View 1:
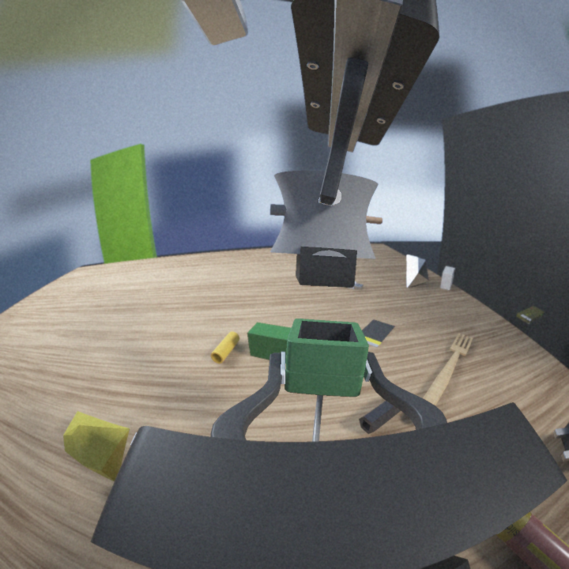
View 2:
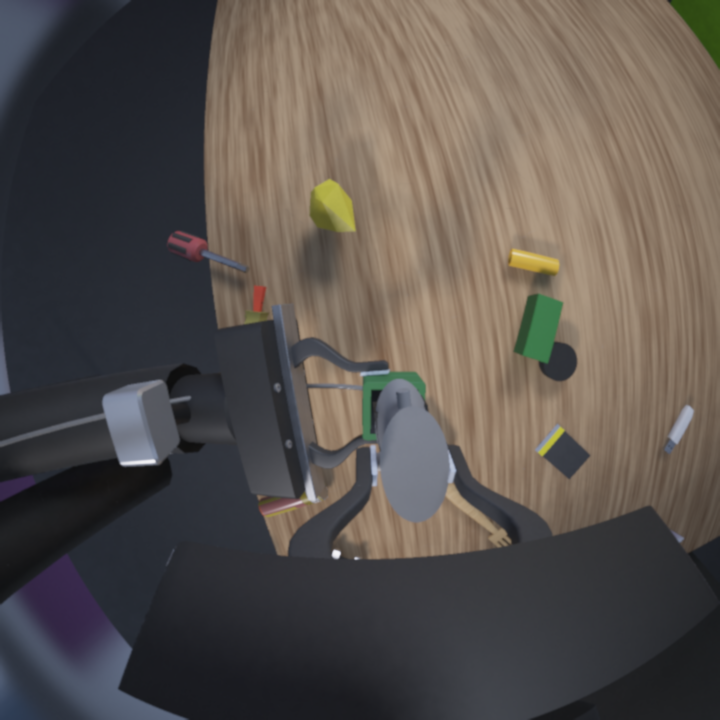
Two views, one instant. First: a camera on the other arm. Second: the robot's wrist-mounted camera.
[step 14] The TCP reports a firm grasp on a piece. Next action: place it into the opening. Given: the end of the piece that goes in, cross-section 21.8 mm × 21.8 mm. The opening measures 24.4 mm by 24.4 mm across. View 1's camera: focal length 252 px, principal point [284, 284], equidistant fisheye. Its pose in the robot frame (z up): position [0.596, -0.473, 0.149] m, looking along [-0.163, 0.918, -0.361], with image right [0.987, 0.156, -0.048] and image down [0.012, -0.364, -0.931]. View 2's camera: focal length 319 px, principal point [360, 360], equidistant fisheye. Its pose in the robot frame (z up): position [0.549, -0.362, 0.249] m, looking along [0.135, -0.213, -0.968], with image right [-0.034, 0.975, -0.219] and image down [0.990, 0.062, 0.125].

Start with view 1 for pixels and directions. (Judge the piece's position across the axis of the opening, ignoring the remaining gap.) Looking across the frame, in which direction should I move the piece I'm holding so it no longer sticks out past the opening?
To the right.
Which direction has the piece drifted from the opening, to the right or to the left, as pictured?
It has drifted to the left.
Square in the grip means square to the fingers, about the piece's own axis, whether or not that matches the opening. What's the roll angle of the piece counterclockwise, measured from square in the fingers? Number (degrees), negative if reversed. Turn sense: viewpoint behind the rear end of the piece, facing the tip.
9
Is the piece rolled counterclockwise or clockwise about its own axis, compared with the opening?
counterclockwise
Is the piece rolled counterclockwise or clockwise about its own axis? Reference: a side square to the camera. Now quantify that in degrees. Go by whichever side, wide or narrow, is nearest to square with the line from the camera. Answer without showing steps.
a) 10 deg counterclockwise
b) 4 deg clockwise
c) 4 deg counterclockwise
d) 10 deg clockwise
a
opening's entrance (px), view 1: [327, 330]
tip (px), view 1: [322, 282]
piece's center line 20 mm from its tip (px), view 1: [325, 235]
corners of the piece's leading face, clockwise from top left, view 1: [296, 278], [340, 280], [352, 287], [300, 285]
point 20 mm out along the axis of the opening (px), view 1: [331, 285]
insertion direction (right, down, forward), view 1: [-0.05, 0.99, 0.15]
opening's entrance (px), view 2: [394, 412]
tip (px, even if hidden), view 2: [399, 420]
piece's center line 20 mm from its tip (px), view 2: [405, 439]
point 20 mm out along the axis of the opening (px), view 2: [398, 427]
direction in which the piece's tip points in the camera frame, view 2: [0.00, -0.20, 0.98]
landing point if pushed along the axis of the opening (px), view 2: [394, 405]
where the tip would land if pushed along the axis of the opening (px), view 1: [318, 329]
